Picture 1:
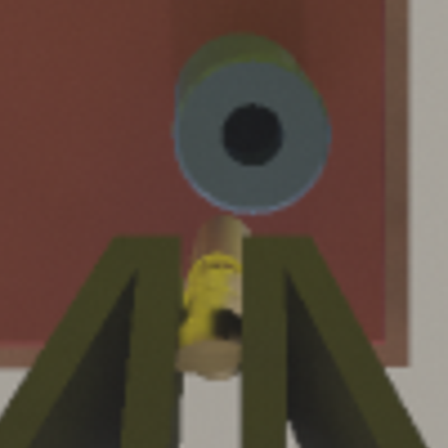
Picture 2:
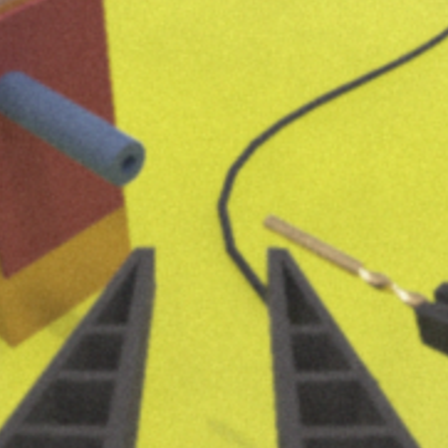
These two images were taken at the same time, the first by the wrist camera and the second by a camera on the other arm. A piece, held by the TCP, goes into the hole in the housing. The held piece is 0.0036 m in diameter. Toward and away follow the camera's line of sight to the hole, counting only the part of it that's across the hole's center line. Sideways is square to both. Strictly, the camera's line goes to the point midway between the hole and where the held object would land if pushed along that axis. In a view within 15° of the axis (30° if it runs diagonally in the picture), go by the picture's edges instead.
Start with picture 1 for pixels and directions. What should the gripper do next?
Shift the piece 3 mm right and 4 mm toward the top of the picture. Then slide it straight in.
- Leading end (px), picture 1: [223, 243]
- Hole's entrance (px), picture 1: [252, 135]
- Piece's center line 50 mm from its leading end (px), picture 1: [209, 346]
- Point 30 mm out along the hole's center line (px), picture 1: [262, 165]
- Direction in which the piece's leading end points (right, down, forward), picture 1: [0.00, 0.03, 1.00]
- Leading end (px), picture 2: [267, 220]
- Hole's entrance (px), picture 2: [128, 164]
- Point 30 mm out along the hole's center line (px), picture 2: [221, 220]
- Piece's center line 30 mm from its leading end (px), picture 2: [384, 284]
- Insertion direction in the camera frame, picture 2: [-0.73, -0.38, 0.57]
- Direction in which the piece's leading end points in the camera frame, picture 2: [-0.74, -0.37, 0.56]
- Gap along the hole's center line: 41 mm
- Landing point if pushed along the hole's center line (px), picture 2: [135, 144]
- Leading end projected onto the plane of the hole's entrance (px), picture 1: [216, 189]
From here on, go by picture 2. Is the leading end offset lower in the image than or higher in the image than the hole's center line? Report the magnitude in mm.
Higher, 5 mm
